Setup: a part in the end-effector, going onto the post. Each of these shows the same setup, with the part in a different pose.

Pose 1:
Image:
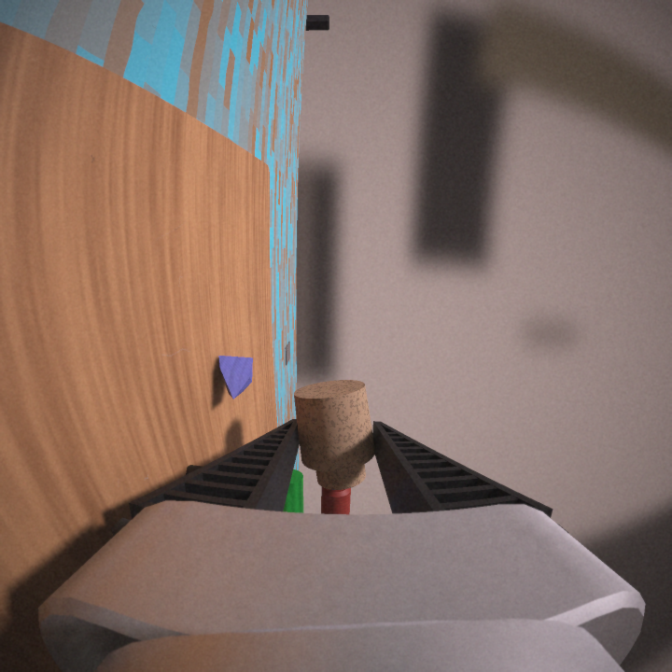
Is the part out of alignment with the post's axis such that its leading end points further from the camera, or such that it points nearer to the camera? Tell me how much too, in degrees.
nearer, 3°
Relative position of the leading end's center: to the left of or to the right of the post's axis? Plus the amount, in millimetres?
right, 2.8 mm
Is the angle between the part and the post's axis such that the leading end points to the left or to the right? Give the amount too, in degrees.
right, 9°
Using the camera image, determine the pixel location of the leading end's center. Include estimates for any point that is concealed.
(341, 477)

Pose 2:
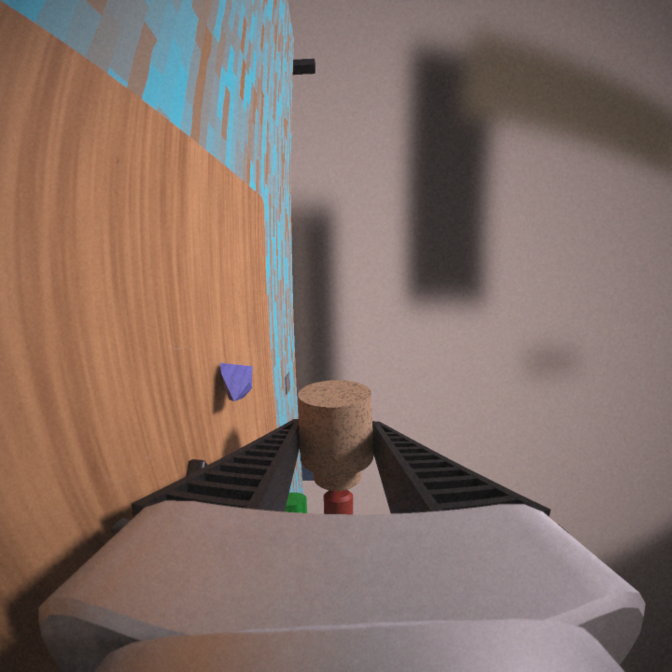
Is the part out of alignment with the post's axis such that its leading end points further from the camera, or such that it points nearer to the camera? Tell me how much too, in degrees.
further, 12°
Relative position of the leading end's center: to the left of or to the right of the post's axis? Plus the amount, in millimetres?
left, 0.2 mm
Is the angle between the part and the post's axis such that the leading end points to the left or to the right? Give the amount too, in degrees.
right, 1°
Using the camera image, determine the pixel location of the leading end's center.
(337, 477)

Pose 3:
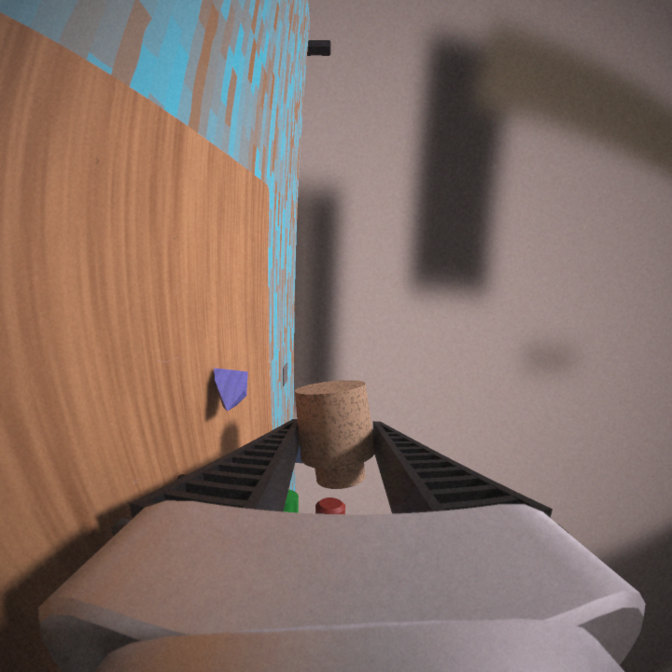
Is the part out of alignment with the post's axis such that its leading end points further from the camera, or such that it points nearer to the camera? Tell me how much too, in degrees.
nearer, 2°
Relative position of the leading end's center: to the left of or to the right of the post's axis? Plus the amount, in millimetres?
right, 5.0 mm
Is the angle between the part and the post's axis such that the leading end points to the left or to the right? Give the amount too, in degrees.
right, 8°
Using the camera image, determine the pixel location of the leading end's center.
(340, 478)

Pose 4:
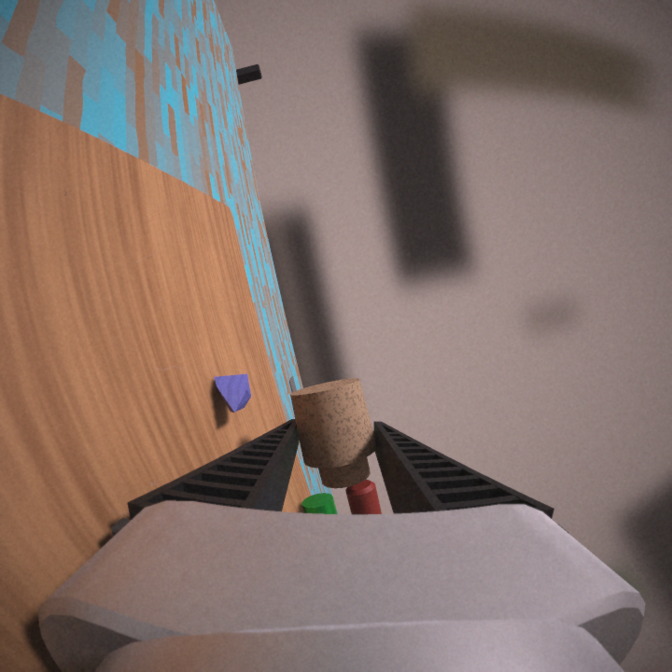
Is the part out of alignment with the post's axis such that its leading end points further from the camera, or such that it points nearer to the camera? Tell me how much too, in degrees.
nearer, 2°
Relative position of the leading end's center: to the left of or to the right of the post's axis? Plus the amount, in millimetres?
left, 6.2 mm
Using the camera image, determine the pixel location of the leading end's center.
(346, 477)

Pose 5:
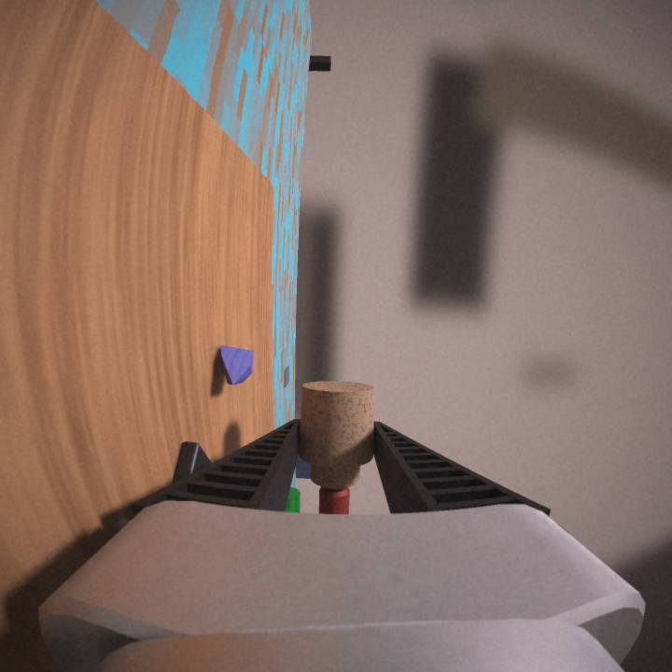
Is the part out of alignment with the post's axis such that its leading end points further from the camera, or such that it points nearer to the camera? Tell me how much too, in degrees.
0°
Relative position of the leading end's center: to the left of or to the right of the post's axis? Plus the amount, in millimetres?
0.0 mm
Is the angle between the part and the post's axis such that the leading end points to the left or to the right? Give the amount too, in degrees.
0°
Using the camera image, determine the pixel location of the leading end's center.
(335, 478)

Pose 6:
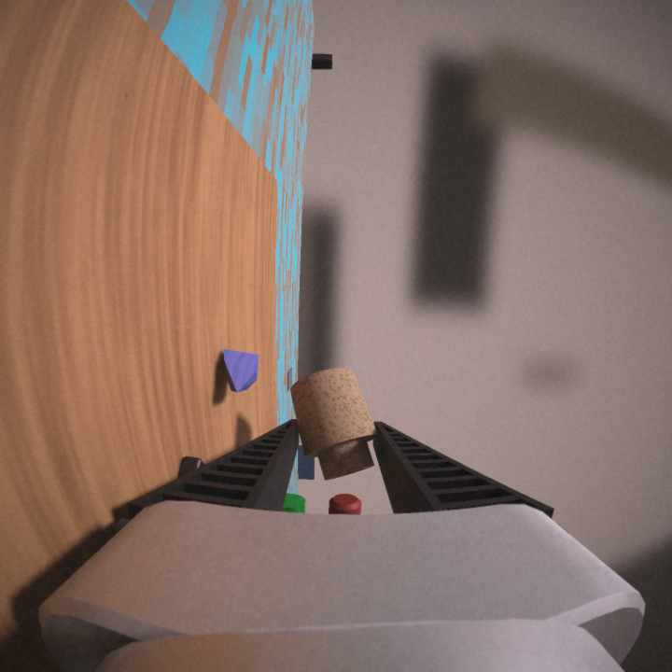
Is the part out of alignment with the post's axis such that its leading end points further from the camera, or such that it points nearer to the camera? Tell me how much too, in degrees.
nearer, 26°
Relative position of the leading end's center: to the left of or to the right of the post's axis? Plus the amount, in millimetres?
right, 1.5 mm
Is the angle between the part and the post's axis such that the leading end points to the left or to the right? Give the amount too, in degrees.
right, 19°
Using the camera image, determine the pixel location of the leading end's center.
(349, 473)

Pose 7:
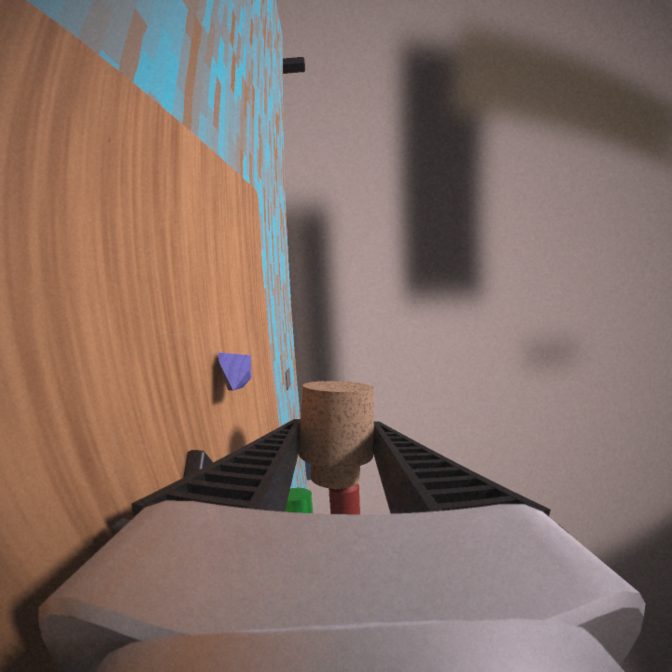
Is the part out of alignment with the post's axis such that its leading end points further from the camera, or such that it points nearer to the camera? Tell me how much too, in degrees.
0°
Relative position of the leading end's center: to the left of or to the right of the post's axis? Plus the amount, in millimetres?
left, 4.4 mm
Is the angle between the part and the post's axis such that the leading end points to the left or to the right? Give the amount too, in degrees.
left, 5°
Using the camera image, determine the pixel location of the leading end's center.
(335, 478)

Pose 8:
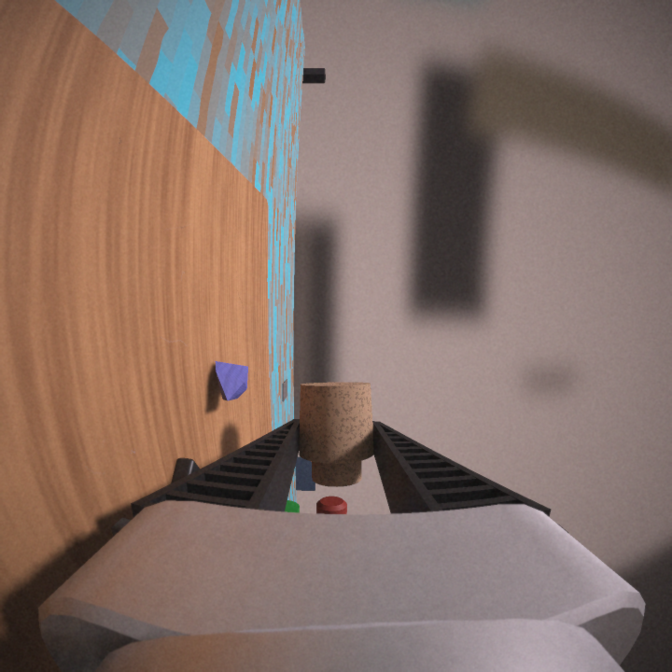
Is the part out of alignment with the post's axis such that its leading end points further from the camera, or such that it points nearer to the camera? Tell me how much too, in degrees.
nearer, 3°
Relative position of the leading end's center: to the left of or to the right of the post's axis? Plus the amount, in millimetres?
right, 2.5 mm
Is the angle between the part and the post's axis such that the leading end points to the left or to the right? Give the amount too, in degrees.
right, 2°
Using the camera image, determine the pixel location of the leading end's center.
(336, 478)
